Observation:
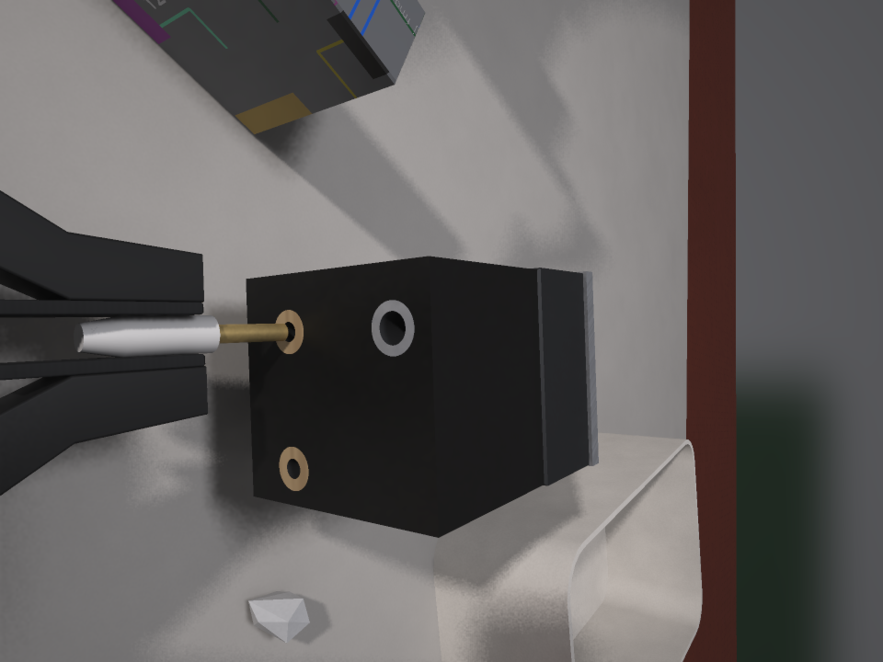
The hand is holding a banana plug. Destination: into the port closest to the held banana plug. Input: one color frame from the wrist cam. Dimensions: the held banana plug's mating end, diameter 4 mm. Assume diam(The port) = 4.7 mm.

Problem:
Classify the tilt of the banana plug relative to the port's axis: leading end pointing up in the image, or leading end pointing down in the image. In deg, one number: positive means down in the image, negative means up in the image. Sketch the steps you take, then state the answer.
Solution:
Leading end at [285, 332]
30 mm back along its center line: [151, 335]
If it were straight, that would be at [157, 336]
The difference has a component of 0.5 px up in the image
At about 5.25 px/mm, that's 0.5 / 5.25 = 0.1 mm
Its rear end leans asin(0.1 / 30) = 0° that way
=> 0

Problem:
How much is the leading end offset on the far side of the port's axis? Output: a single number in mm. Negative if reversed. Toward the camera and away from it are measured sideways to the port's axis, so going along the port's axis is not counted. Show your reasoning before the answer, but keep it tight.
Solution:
Leading end at [285, 332], port at [288, 332]
Gap along the axis ≈ 1.2 mm
Pushed straight in, it lands at [289, 332]
Its miss has a component of 0.4 px toward the camera
Scale that way ≈ 2.83 px/mm
Offset = 0.4 / 2.83 = 0.1 mm
=> -0.1

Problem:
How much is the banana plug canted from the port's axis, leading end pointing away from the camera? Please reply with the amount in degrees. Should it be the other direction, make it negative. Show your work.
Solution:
Leading end at [285, 332]
30 mm back along its center line: [151, 335]
If it were straight, that would be at [157, 336]
The difference has a component of 7.2 px away from the camera
At about 2.74 px/mm, that's 7.2 / 2.74 = 2.6 mm
Its rear end leans asin(2.6 / 30) = 5° that way, so its leading end points toward the camera
=> -5

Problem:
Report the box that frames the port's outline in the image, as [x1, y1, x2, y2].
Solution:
[282, 321, 295, 342]

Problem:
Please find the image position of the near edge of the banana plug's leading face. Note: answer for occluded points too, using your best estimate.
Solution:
[288, 332]

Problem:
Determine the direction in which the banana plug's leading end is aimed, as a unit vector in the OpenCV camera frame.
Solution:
[0.66, -0.02, 0.75]
